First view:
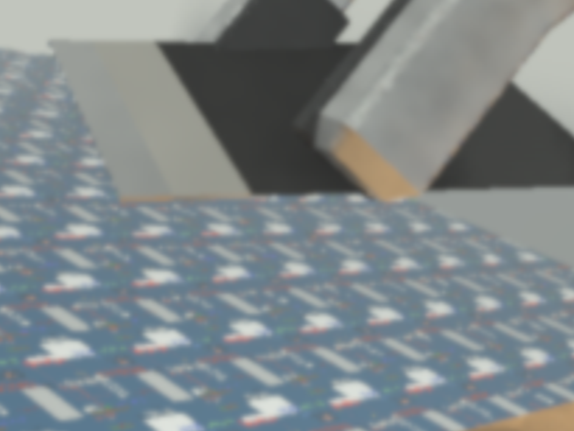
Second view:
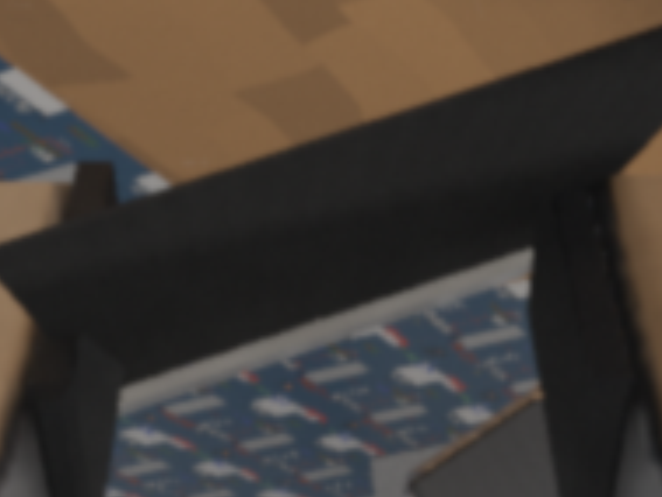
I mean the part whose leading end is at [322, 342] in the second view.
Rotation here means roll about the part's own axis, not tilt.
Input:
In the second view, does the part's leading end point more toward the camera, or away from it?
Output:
Away
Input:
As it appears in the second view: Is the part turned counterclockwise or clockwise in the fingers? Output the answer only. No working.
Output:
Counterclockwise
